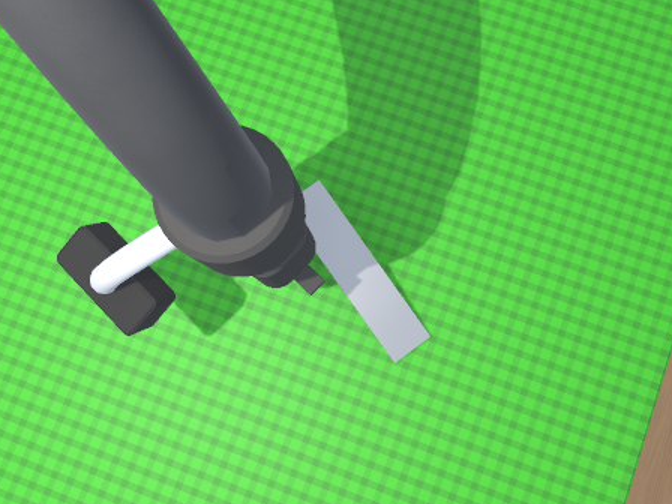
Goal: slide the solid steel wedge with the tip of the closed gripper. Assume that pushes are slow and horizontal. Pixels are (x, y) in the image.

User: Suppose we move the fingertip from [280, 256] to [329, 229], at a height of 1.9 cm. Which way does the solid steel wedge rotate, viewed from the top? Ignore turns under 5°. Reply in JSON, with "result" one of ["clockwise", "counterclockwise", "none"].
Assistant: {"result": "clockwise"}
